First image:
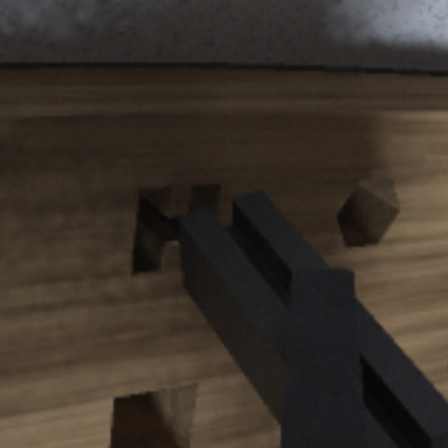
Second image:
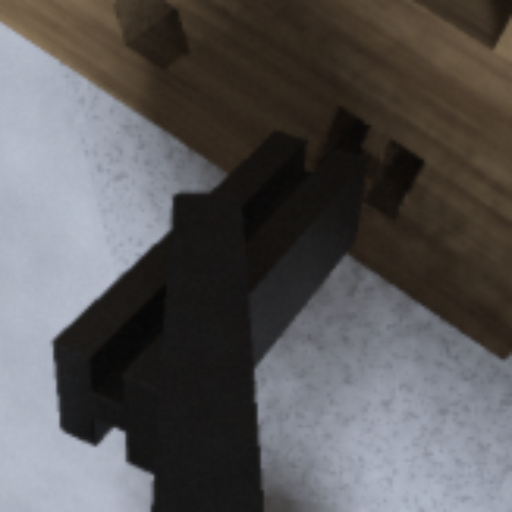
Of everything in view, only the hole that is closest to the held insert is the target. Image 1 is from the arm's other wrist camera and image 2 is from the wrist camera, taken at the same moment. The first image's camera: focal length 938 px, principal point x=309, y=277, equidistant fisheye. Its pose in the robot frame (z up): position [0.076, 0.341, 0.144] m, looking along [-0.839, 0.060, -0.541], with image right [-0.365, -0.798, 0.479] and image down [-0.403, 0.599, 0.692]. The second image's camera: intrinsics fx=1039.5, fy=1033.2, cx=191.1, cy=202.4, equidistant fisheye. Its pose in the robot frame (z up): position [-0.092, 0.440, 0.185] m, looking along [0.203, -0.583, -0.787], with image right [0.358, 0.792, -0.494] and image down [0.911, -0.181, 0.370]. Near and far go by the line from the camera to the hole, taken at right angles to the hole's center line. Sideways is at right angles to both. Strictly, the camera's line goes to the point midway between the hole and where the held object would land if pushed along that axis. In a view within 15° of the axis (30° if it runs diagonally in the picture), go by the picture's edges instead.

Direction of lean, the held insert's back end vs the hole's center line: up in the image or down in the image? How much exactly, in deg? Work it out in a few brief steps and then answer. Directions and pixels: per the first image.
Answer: Leading end at x=220, y=237
50 mm back along its center line: x=375, y=435
If it were straight, that would be at x=399, y=384
The difference has a component of 55.3 px down in the image
At about 7.09 px/mm, that's 55.3 / 7.09 = 7.8 mm
Its back end leans asin(7.8 / 50) = 9° that way, so its leading end points up in the image
Answer: 9° down
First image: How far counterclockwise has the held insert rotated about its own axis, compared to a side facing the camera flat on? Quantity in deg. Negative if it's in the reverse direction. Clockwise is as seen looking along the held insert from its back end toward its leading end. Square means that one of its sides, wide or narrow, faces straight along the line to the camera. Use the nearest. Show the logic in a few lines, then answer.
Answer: Across its leading end, its midline runs from x=179, y=252 to x=261, y=223
Square to the camera, that would run from x=185, y=265 to x=256, y=210
So it's rolled about 26° clockwise
Answer: -26
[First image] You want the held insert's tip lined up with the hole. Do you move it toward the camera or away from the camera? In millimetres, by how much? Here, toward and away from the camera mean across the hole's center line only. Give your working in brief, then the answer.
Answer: The first image: leading end at x=220, y=237, hole at x=177, y=229
The second image: leading end at x=317, y=185, hole at x=365, y=166
Let g be the gap along the axis, d the offset away from the first image's camera, and s the offset downward in the first image
s ≈ -3.9 mm
In the first image it looks 6.7 mm out along the axis: 0.61 g + 0.8 d + 0.02 s = 6.7
In the second image it looks 7.4 mm out along the axis: 0.73 g - 0.33 d - 0.6 s = 7.4
Solving: g = 8.0 mm, d = 2.4 mm
Answer: 2.4 mm toward
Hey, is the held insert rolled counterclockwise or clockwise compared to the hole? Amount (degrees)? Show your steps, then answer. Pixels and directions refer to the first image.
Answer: Across its leading end, its midline runs from x=179, y=252 to x=261, y=223
Matched to the hole, that would run from x=180, y=241 to x=259, y=234
So it's rolled about 17° counterclockwise
Answer: 17° counterclockwise
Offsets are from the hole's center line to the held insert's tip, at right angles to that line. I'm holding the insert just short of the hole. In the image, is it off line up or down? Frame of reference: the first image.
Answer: up
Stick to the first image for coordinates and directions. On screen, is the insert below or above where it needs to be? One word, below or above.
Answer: above
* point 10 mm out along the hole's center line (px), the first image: x=203, y=252
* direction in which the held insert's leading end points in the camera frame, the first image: [-0.50, -0.59, 0.63]
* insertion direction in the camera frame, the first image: [-0.56, -0.44, 0.70]
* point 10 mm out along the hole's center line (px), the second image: x=335, y=201
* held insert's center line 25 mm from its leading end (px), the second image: x=243, y=266
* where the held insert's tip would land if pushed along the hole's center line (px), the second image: x=341, y=158
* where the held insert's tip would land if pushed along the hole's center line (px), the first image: x=199, y=220
